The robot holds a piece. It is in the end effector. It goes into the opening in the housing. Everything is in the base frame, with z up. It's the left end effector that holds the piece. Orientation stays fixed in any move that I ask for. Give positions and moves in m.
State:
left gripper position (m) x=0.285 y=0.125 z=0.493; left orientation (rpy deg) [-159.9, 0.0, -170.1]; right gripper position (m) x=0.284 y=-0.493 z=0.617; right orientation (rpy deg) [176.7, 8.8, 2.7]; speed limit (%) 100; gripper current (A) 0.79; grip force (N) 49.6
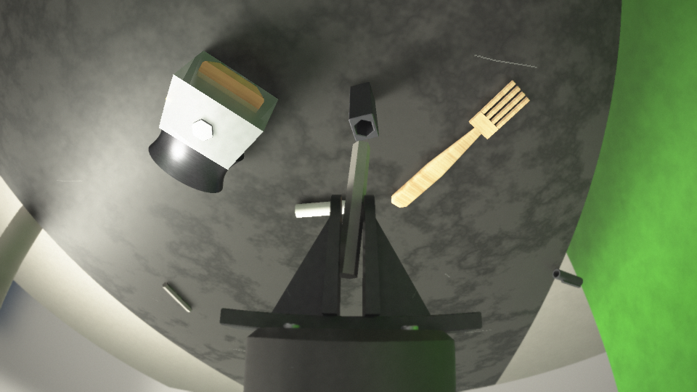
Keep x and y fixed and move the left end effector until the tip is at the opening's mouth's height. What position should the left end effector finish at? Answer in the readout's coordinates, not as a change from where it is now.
x=0.285 y=0.125 z=0.483
